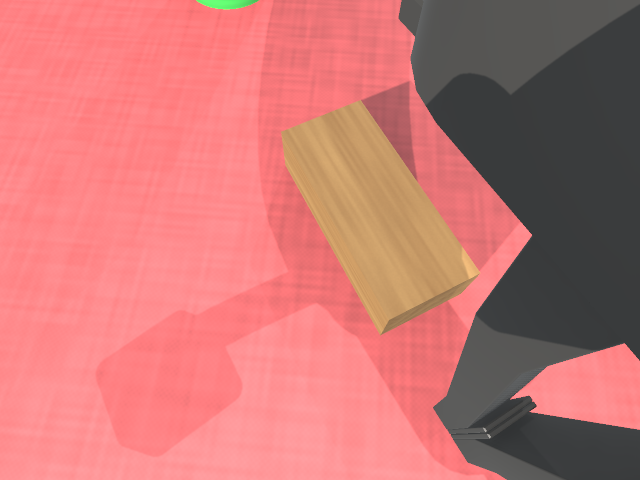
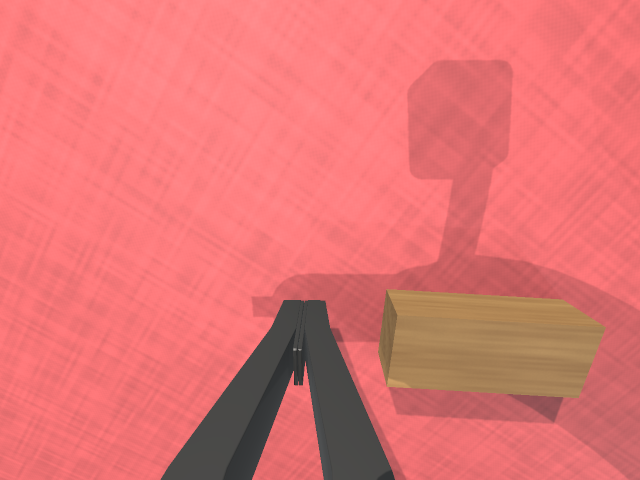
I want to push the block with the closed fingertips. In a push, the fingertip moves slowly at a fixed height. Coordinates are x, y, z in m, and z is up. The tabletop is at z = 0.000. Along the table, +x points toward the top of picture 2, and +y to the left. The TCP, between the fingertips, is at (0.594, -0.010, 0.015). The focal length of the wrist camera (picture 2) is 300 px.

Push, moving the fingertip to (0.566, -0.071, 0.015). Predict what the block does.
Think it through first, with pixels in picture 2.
The push goes from (304, 315) to (425, 366).
In picture 2, it goes mostly right.
The center of mass is at (478, 341).
The push's line passes below the center of mass.
Pushing right, below the center of mass, turns it counterclockwise.
Answer: It slides, and turns counterclockwise by about 15° (seen from above).

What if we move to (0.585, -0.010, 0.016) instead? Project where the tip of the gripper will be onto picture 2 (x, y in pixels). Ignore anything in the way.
(304, 332)

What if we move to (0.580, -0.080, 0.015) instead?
(449, 341)

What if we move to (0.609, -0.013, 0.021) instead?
(308, 293)

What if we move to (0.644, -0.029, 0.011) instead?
(346, 210)
